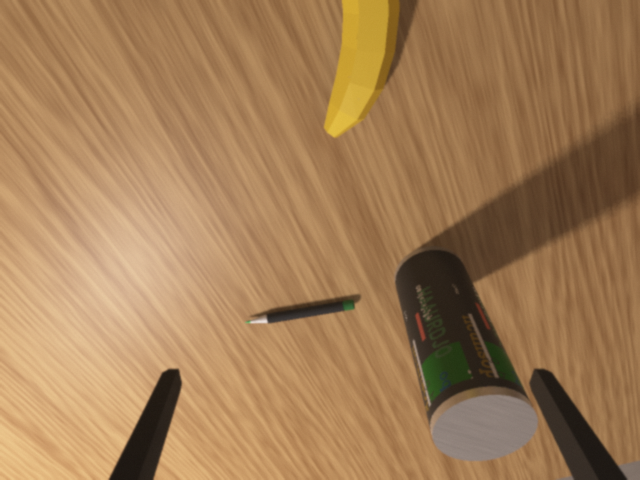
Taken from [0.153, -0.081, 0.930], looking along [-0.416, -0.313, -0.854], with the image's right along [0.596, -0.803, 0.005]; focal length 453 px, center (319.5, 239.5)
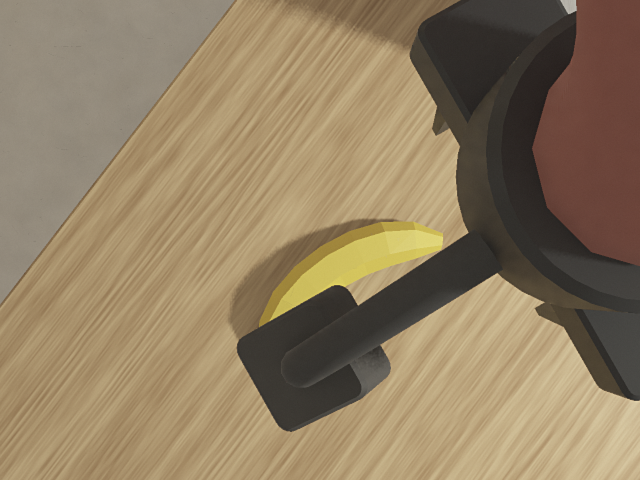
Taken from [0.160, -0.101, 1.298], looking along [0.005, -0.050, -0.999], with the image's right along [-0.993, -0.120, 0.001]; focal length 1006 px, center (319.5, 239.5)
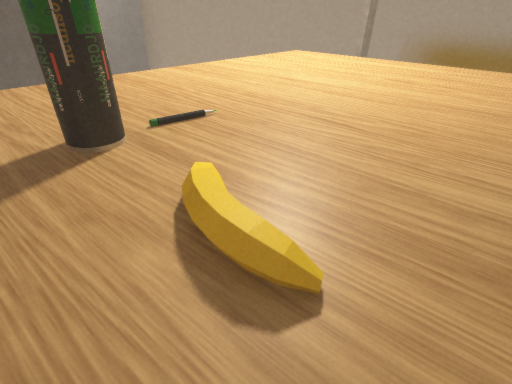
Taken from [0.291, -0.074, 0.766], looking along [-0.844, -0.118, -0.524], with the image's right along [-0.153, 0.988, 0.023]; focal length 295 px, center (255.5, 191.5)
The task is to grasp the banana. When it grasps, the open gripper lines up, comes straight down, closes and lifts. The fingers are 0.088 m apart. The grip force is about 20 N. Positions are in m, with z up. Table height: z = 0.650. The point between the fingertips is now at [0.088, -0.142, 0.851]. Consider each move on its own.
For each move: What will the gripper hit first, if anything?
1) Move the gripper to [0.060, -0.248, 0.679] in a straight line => Nothing
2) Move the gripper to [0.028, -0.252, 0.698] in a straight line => The can
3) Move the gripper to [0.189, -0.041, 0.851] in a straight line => Nothing
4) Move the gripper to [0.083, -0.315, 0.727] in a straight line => The can
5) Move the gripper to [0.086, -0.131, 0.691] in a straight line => Nothing
